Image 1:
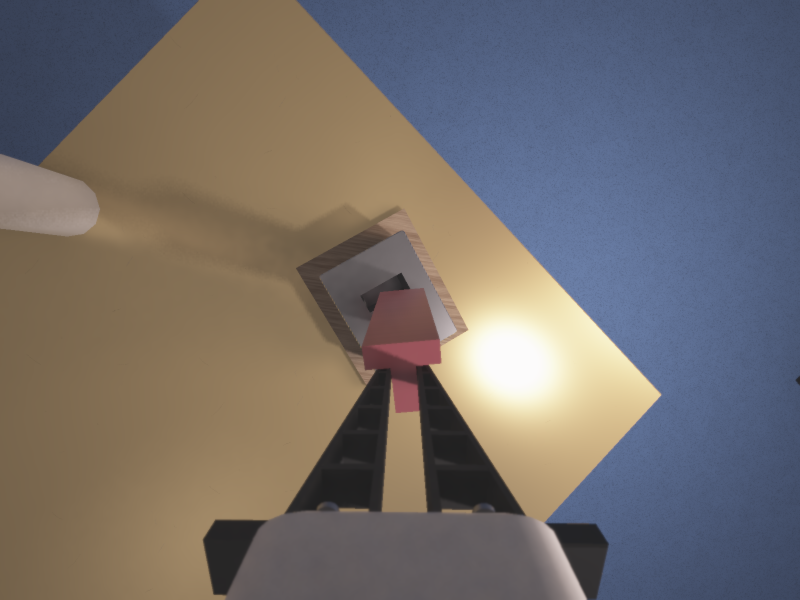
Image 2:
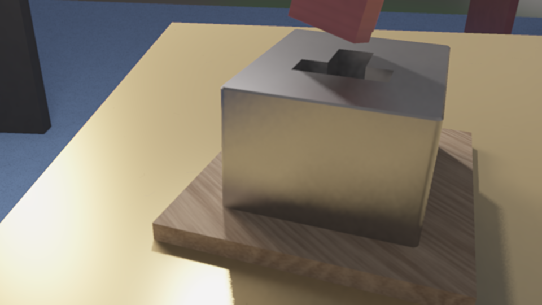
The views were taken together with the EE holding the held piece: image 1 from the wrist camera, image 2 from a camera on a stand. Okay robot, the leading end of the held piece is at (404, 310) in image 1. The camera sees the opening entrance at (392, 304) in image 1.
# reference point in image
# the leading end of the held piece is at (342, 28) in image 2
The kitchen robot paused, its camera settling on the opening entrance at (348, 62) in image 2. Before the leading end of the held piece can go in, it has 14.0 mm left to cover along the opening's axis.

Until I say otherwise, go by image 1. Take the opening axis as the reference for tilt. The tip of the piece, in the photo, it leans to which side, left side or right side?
right
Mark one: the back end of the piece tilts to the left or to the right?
left
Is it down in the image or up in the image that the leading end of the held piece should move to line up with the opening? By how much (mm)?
Up, 4.8 mm
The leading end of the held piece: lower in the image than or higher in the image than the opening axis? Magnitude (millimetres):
Lower, 4.8 mm
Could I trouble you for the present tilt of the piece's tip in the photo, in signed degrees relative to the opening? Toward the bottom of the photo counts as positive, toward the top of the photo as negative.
-9°
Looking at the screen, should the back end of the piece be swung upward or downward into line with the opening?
upward
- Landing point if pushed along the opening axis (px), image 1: (402, 309)
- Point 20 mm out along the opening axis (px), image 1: (394, 306)
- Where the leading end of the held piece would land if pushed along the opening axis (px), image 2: (339, 56)
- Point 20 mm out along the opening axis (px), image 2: (352, 21)
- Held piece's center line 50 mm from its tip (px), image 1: (404, 328)
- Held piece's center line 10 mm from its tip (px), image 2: (348, 8)
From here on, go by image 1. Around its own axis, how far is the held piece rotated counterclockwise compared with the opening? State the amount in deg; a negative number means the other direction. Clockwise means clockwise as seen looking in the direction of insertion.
-23
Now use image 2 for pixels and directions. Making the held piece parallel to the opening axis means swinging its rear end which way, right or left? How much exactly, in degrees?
Left, 12°
